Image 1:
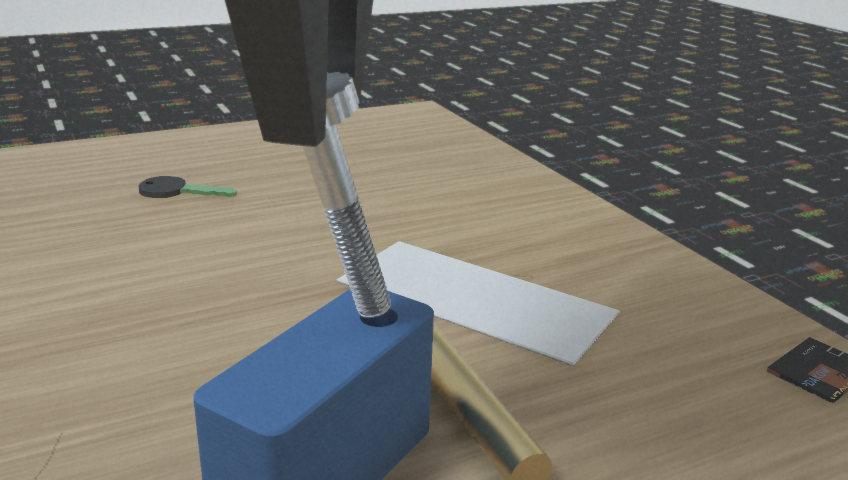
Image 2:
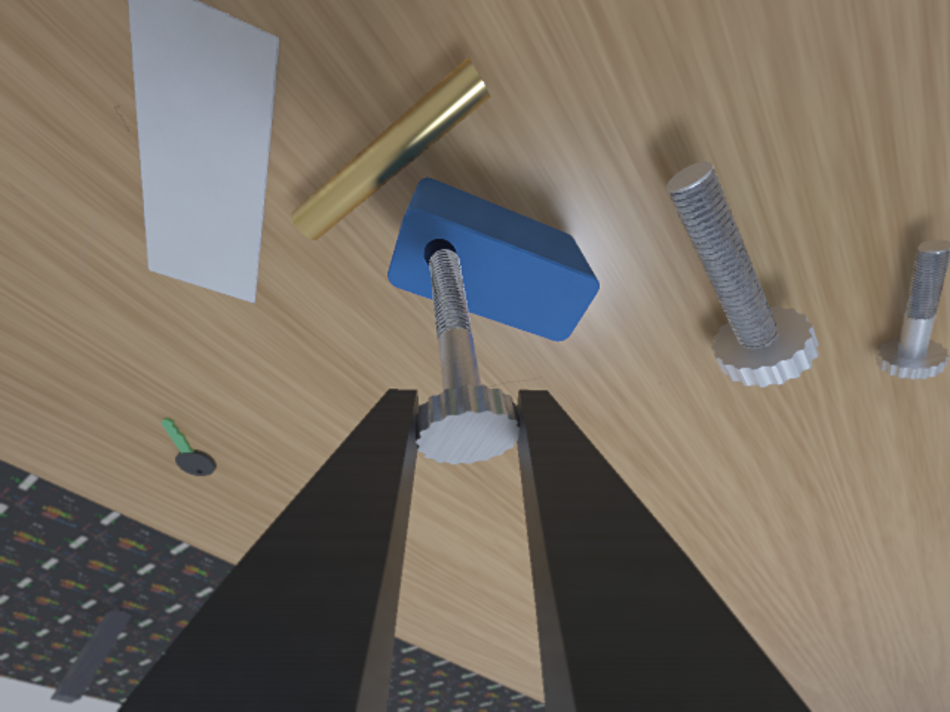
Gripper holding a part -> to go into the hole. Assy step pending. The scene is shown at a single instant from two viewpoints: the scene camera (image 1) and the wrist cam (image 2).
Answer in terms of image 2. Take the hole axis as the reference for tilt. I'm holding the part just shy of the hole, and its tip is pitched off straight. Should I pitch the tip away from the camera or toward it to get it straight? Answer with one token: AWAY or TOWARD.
AWAY
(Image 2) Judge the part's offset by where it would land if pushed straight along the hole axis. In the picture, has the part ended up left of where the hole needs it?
No
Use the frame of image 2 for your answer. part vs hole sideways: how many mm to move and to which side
2 mm, left
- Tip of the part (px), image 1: x=375, y=308
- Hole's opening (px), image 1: x=378, y=316
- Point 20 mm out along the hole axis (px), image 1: x=379, y=254
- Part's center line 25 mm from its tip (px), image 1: x=350, y=233
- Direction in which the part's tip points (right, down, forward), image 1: [0.23, 0.84, 0.49]
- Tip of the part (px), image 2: x=444, y=261
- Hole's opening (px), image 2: x=440, y=254
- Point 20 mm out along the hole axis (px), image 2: x=436, y=280
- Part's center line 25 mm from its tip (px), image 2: x=451, y=314
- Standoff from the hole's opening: 4 mm
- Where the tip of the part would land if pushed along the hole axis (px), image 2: x=444, y=256
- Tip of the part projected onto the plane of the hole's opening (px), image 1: x=374, y=319
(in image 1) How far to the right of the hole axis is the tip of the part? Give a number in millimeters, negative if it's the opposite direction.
-1
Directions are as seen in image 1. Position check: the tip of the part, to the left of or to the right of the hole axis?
Left
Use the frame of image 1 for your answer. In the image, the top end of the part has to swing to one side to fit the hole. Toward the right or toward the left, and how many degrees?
Toward the right, 15°
